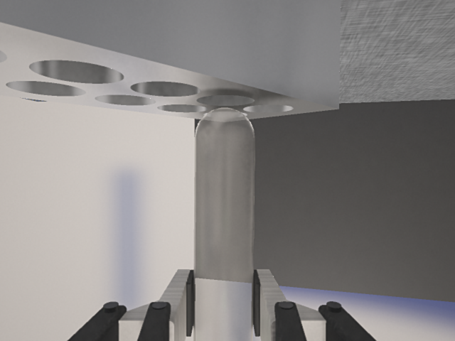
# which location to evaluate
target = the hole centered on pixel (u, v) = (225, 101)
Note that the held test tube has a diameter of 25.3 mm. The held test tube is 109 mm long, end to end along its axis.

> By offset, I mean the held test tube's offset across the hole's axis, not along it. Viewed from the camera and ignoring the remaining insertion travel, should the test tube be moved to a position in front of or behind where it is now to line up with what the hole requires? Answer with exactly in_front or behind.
behind
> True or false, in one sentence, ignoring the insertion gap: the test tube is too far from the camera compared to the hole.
False, it is not too far from the camera.
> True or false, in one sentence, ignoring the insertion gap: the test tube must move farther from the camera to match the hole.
True, it must move farther from the camera.
